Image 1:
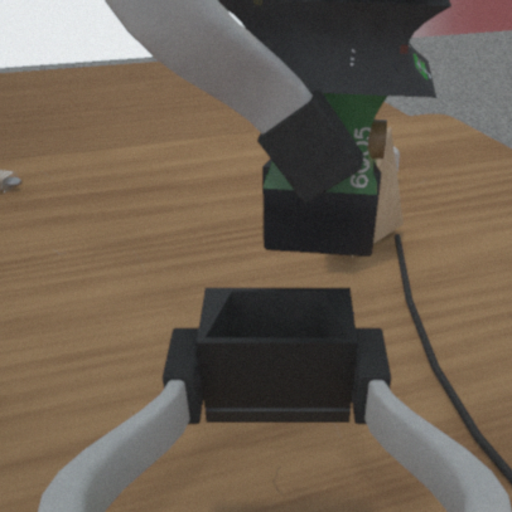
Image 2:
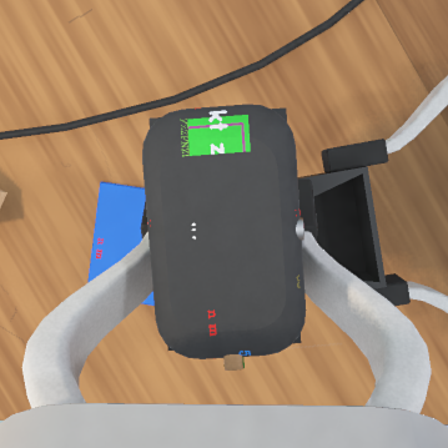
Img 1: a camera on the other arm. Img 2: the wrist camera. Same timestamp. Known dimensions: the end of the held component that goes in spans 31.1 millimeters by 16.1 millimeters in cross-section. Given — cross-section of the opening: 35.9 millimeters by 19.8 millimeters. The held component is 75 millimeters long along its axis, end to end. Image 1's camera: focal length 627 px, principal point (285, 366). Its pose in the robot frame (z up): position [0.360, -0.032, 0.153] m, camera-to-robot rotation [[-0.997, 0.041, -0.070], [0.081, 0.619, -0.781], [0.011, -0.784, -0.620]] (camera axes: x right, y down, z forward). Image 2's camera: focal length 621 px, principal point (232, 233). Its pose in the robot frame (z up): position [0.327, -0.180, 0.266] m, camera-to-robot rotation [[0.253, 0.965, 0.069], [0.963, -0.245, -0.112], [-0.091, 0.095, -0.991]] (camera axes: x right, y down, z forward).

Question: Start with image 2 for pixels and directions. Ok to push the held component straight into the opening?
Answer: No. Twist the held component 6 degrees counterclockwise, as seen from its tail end. Shift the held component 34.0 mm right and 6.2 mm down in the image. Then guide it straight in.
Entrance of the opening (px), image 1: (277, 313)
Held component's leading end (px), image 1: (319, 240)
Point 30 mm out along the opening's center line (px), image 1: (276, 209)
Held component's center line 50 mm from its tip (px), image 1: (328, 58)
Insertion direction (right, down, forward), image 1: [0.00, 0.74, 0.68]
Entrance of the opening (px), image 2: (341, 233)
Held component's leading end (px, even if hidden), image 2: (236, 214)
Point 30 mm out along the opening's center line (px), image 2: (358, 243)
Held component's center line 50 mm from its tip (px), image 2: (229, 226)
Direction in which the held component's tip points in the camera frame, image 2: [0.04, -0.09, 1.00]
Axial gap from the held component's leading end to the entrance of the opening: 2.4 mm
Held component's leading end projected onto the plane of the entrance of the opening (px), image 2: (236, 214)
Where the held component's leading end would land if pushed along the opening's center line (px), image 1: (318, 247)
